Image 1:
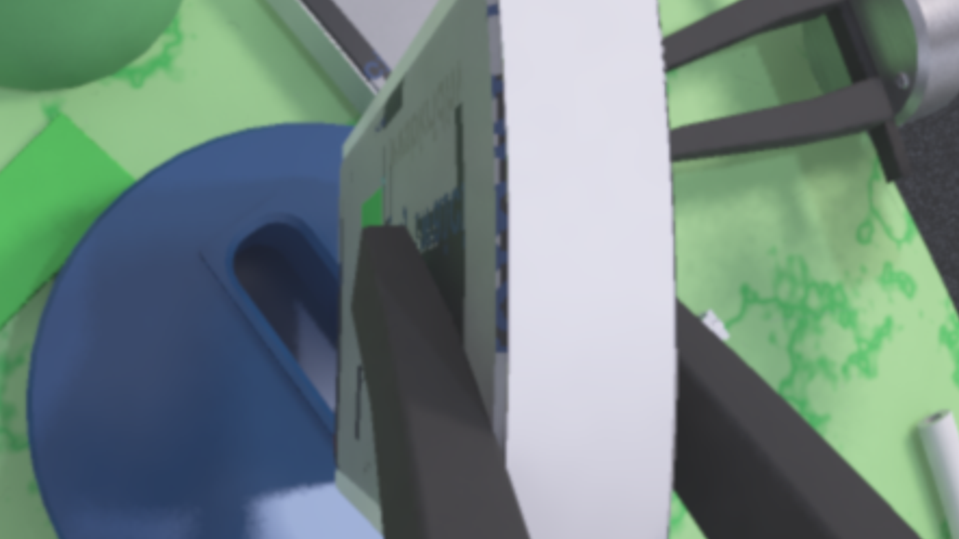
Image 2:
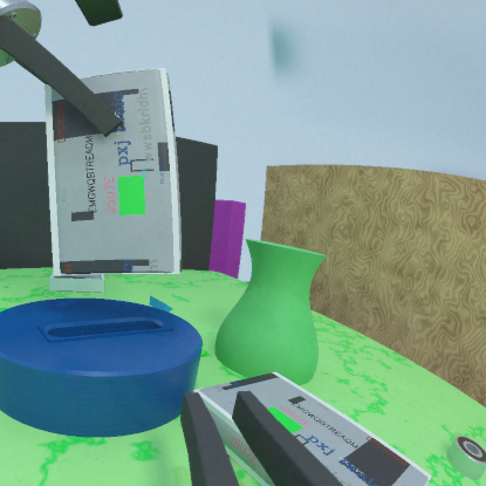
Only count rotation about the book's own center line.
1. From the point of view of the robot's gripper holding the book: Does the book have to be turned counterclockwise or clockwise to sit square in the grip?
counterclockwise
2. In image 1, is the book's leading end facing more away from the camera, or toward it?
away
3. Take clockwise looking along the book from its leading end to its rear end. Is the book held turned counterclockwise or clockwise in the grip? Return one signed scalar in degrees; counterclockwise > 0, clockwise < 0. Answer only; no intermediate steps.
3
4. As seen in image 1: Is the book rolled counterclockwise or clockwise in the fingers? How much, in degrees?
clockwise, 3 degrees
